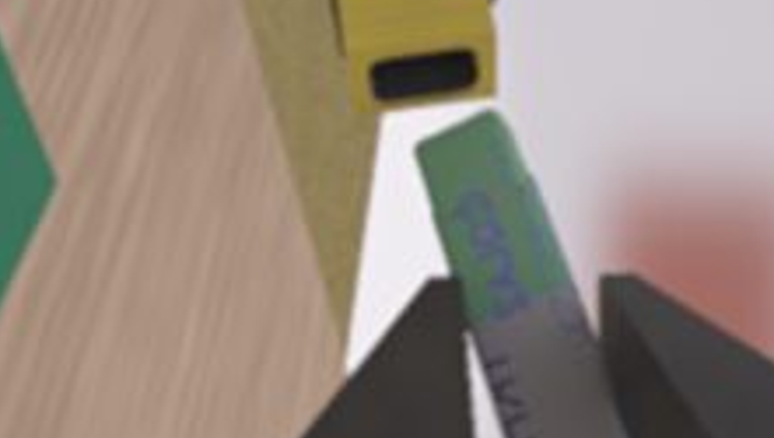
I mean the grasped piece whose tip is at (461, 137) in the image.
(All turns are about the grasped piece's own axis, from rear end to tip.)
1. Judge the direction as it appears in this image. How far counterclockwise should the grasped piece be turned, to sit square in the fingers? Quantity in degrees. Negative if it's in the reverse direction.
-21

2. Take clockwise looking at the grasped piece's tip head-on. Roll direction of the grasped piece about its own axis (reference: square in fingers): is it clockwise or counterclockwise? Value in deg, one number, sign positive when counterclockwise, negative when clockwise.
-21

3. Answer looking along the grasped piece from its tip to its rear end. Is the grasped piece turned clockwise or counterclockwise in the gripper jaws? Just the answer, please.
clockwise

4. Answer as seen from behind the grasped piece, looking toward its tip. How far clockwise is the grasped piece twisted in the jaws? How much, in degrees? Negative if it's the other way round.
-21
